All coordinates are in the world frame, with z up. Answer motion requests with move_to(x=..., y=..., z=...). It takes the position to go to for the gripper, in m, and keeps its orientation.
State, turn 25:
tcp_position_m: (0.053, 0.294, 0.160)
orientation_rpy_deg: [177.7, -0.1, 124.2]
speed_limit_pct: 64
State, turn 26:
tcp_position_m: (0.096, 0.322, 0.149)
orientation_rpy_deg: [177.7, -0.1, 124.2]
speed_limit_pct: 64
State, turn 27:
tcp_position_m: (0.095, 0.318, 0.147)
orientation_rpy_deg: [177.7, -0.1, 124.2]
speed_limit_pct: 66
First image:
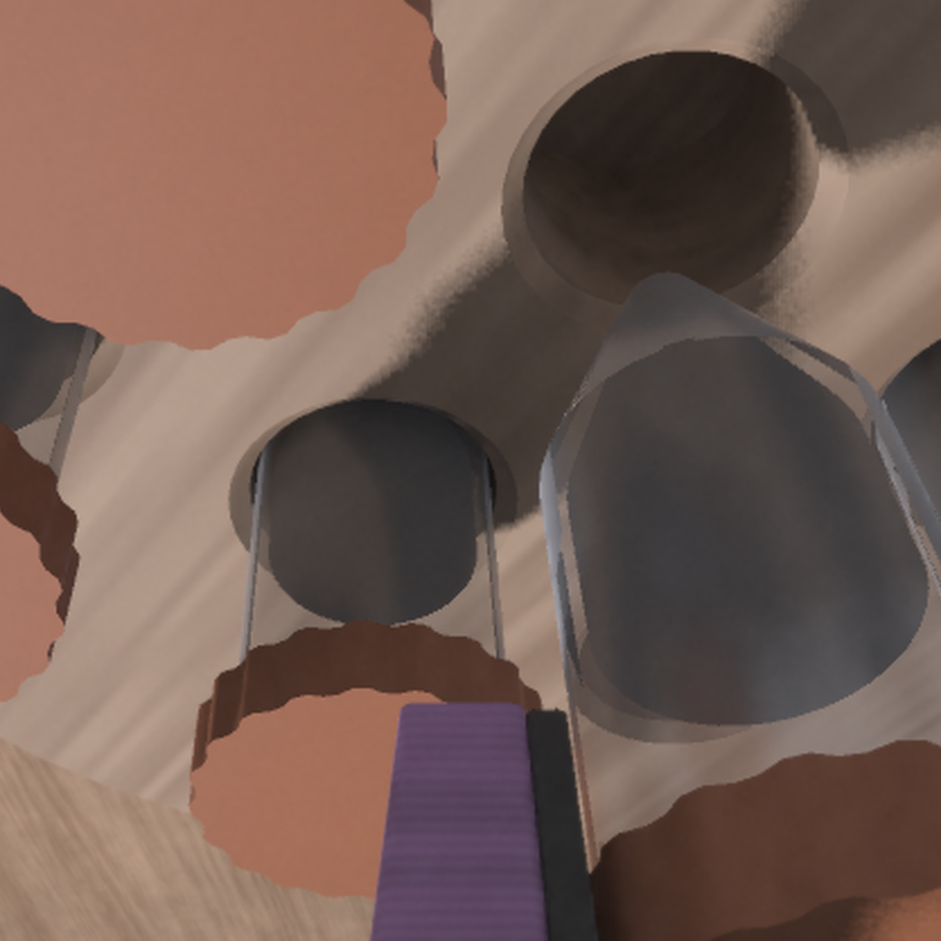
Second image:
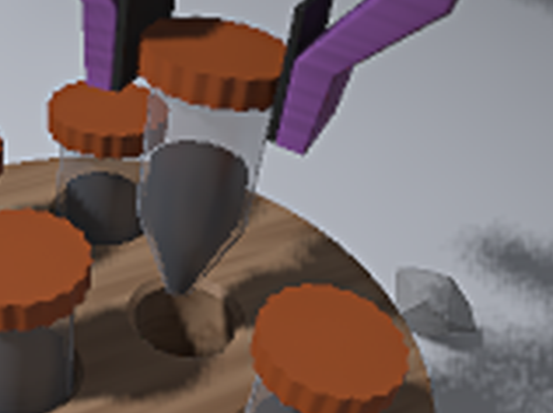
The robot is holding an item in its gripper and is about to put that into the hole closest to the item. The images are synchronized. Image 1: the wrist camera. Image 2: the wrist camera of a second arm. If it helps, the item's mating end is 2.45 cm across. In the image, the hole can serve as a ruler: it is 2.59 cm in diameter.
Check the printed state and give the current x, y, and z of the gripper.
(0.095, 0.318, 0.147)
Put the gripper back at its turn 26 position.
move_to(x=0.096, y=0.322, z=0.149)
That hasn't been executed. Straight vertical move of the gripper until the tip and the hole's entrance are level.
move_to(x=0.095, y=0.318, z=0.137)
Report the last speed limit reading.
66%
